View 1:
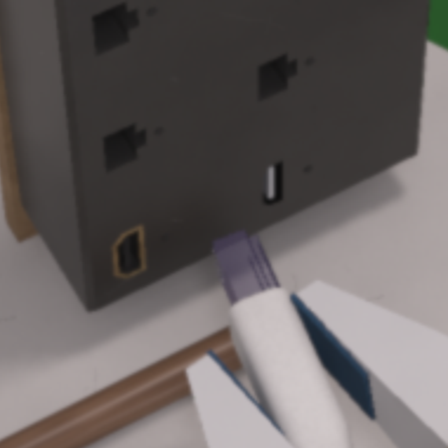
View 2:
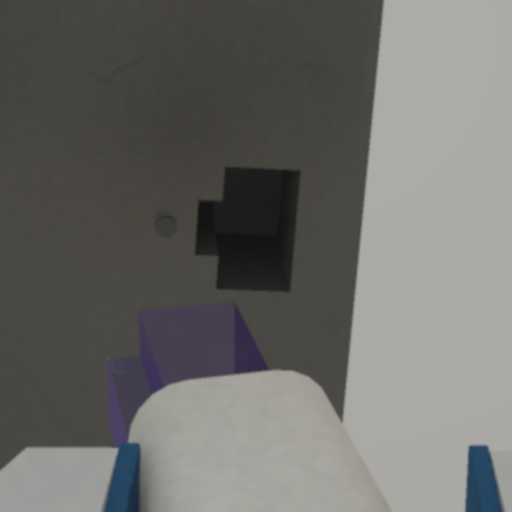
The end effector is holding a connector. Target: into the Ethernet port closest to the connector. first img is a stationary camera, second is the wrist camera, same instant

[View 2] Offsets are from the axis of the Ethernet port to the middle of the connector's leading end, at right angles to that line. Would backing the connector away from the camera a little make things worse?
No
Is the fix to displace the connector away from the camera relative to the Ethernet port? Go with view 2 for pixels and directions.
Yes
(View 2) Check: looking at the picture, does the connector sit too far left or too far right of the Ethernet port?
Too far left
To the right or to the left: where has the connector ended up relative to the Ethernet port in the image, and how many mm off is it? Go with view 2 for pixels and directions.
To the left, 6.9 mm
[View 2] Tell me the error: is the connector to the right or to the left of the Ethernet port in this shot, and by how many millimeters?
To the left, 6.9 millimeters
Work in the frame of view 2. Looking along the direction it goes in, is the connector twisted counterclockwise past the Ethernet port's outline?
Yes.
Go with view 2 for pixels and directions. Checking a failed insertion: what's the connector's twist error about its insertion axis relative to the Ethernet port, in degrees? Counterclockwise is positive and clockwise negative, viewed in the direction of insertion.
4°
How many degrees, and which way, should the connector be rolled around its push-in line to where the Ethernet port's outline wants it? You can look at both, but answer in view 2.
4° clockwise.
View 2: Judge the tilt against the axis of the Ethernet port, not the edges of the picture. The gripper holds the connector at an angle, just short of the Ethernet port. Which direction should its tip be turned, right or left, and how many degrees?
Right, 9 degrees
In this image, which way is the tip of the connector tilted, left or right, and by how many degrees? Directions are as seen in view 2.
Left, 9 degrees
